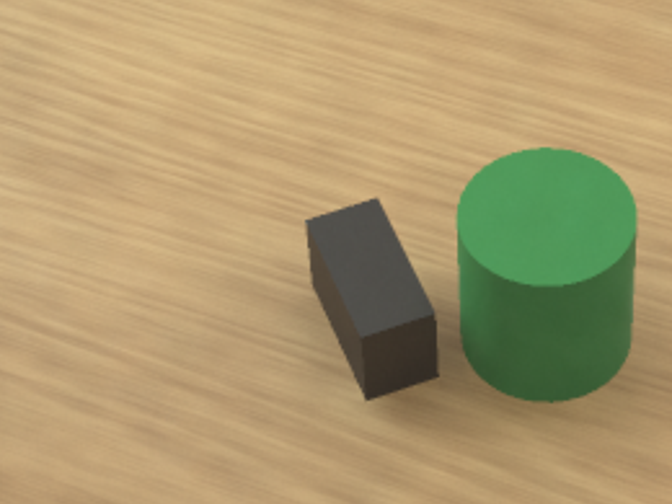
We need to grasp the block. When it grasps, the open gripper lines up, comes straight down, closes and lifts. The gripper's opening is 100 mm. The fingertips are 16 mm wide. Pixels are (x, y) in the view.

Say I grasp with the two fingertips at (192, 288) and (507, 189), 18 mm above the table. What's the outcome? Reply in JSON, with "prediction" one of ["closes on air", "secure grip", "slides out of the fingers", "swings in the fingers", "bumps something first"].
{"prediction": "secure grip"}
